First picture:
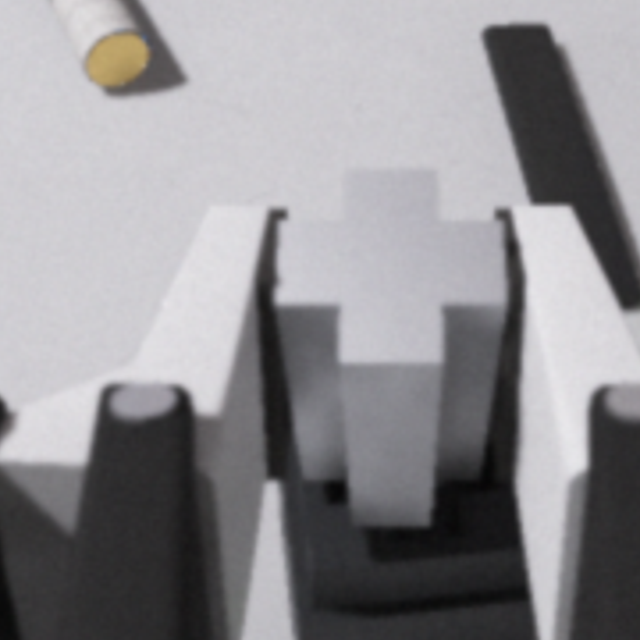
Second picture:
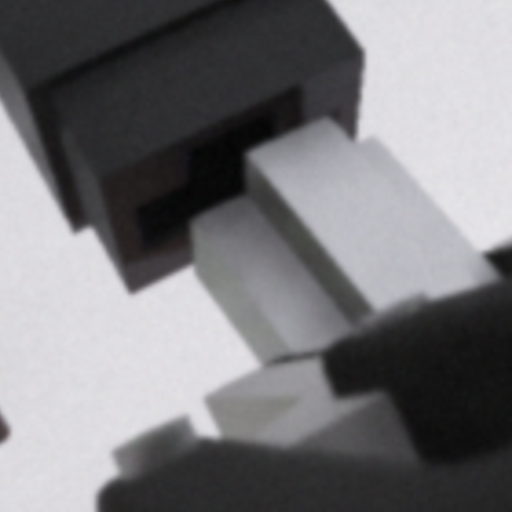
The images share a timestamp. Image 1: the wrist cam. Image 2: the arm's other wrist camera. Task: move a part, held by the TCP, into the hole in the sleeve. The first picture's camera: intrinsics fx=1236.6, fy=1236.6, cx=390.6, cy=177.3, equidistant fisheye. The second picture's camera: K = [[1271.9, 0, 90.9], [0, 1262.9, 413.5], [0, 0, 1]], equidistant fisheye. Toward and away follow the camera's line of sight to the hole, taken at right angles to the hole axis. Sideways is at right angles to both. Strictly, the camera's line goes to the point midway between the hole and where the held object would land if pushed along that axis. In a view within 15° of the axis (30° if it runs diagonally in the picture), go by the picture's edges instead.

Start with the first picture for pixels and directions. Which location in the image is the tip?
[391, 445]
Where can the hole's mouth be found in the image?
[411, 462]
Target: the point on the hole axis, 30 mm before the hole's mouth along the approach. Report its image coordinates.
[430, 303]
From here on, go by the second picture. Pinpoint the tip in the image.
[284, 204]
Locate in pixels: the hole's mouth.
[239, 183]
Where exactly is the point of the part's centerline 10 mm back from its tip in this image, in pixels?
[343, 276]
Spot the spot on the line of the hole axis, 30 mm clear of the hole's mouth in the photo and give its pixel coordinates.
[397, 446]
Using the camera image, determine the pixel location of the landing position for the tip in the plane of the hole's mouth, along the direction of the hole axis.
[263, 171]
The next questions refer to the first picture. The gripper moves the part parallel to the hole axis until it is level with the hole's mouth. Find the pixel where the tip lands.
[389, 463]
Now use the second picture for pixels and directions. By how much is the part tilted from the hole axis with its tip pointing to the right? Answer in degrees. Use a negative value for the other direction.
-6
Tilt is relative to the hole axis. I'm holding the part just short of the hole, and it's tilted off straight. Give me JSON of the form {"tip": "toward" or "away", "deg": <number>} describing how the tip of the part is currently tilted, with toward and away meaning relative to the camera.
{"tip": "away", "deg": 8}
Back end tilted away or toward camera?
toward
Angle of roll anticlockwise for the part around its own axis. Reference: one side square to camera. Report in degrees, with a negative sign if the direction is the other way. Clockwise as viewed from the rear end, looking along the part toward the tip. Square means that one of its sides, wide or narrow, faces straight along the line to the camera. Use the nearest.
-25
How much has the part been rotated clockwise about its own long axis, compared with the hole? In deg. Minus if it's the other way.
8
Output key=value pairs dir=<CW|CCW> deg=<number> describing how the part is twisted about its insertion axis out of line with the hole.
dir=CW deg=8
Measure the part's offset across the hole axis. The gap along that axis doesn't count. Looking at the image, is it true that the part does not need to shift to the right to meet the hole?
Yes
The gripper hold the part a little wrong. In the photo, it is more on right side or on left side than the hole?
Right side
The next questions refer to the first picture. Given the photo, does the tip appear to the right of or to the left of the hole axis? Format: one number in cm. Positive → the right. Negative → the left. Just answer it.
-0.27
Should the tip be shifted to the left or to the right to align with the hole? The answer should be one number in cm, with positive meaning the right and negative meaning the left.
0.27
